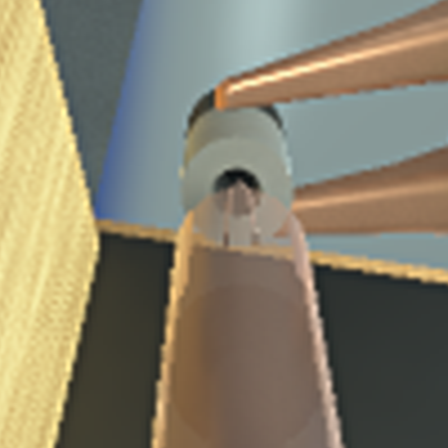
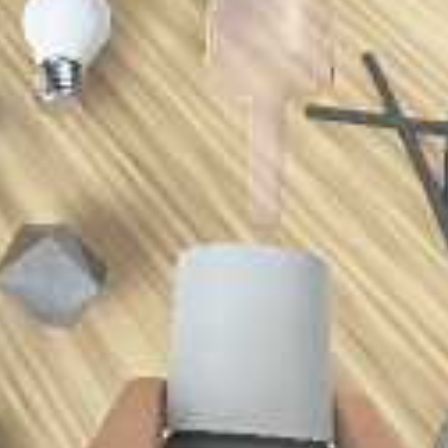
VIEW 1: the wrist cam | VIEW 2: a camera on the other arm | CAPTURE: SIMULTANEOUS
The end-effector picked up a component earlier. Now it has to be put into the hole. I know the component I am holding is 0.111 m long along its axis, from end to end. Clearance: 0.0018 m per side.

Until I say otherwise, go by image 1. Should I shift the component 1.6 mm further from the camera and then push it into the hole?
Yes. It's already straight, so go ahead.
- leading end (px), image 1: (239, 193)
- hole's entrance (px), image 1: (236, 192)
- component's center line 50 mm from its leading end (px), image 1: (244, 364)
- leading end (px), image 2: (266, 226)
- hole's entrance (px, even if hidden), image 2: (252, 262)
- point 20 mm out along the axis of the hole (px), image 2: (256, 114)
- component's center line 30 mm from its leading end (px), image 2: (269, 24)
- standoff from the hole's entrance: 4.4 mm
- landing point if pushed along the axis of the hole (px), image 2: (265, 262)
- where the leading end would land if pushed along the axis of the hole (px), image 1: (239, 183)
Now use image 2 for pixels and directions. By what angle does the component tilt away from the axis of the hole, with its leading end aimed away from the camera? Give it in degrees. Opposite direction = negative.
0
